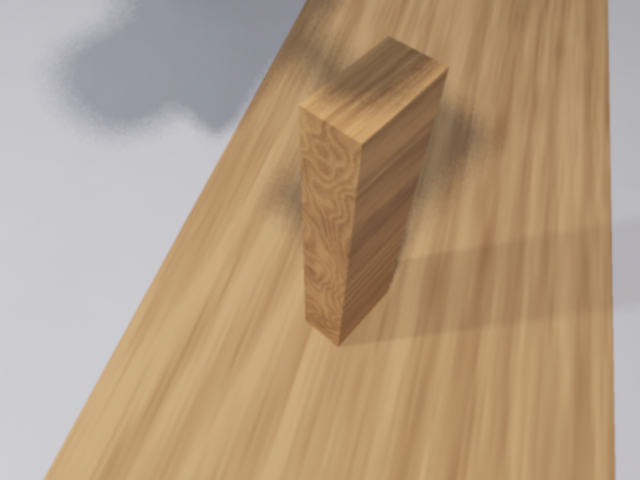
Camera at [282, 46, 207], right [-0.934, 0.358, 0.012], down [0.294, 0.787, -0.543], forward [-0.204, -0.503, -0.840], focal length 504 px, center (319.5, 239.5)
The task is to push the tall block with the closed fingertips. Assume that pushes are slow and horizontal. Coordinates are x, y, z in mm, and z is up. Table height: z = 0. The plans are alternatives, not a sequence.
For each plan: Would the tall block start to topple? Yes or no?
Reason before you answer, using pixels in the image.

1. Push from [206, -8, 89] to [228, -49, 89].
Center of mass: [357, 228]
Path: [499, 235] to [369, 153]
The push is 89 mm up, and the edge of the base is 11 mm past the center of mass.
Tipping takes table friction over about 0.1, and most tables have more.
Answer: Yes

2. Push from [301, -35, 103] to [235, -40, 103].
Center of mass: [357, 228]
Path: [124, 231] to [362, 147]
The push is 103 mm up, and the edge of the base is 20 mm past the center of mass.
Tipping takes table friction over about 0.2, and most tables have more.
Answer: Yes
